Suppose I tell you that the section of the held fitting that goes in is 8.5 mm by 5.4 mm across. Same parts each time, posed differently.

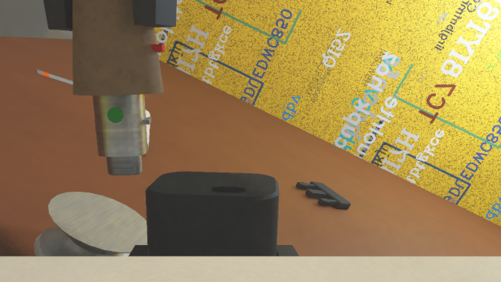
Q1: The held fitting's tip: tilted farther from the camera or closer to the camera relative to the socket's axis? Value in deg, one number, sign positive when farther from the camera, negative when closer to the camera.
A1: 2

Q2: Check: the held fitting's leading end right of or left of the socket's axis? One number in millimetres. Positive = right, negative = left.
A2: -25

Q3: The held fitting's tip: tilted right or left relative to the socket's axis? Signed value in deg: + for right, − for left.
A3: 1
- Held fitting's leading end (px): [125, 172]

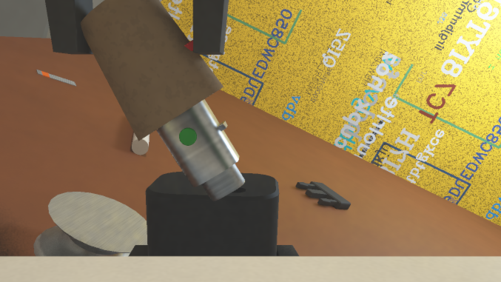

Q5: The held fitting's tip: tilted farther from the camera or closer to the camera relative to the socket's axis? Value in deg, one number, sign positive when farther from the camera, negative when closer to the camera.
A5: -1

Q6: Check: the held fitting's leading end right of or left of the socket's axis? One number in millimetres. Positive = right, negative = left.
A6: 0

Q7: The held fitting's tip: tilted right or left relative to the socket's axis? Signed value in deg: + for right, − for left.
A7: 32
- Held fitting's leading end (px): [228, 191]

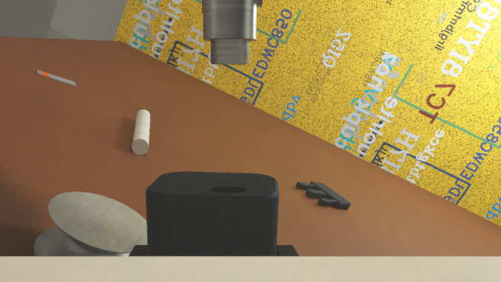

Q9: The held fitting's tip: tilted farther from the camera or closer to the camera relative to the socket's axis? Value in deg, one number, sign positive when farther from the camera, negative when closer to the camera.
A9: 0

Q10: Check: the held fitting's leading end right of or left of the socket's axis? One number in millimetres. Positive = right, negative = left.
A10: 0

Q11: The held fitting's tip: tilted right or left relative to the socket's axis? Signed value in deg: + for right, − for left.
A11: 0
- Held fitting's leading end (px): [229, 64]

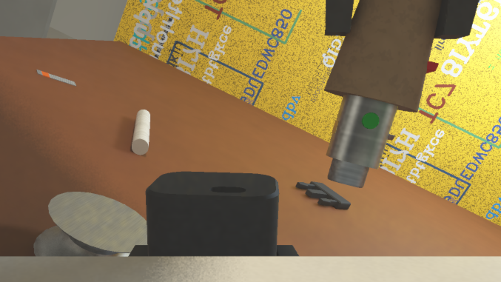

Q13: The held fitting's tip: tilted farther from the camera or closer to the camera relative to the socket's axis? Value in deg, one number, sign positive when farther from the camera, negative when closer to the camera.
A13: -6

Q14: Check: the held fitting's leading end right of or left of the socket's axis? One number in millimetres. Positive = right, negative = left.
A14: 27

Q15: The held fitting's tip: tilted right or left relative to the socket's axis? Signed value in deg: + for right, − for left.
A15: -13
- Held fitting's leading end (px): [344, 183]

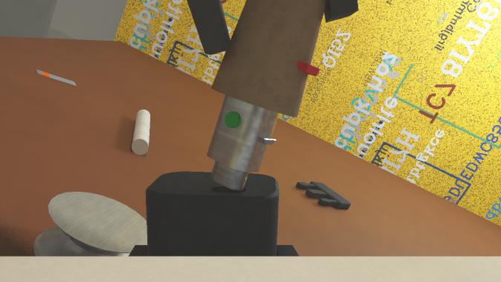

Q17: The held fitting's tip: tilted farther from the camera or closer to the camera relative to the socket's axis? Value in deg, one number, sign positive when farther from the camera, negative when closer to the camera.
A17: 1

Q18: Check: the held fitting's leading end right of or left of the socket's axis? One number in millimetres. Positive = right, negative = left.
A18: 0

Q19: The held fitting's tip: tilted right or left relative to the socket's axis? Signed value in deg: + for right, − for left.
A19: -17
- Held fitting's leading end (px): [226, 183]

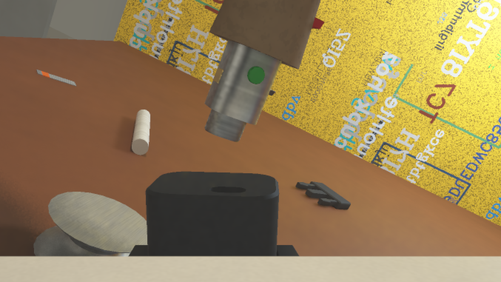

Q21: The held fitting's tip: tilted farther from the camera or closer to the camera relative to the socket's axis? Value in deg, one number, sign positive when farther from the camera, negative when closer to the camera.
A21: 1

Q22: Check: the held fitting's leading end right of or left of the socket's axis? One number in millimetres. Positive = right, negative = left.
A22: -2

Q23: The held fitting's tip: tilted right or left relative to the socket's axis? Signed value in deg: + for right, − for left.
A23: -21
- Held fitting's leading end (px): [221, 135]

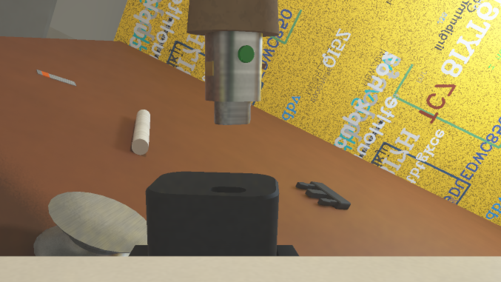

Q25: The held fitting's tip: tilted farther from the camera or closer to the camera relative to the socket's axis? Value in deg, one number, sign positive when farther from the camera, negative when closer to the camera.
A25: -1

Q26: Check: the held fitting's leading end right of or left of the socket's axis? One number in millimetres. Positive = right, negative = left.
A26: 1

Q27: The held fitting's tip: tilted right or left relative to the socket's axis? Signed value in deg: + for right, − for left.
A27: 0
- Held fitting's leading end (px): [232, 123]

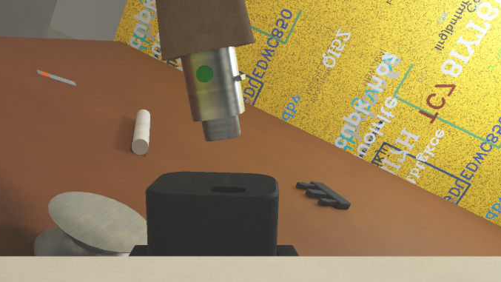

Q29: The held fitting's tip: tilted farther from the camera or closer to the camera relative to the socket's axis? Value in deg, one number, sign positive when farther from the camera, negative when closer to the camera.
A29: 1

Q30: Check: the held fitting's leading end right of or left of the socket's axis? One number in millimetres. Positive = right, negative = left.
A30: -1

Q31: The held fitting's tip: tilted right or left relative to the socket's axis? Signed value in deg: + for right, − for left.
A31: 11
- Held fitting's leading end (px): [223, 138]
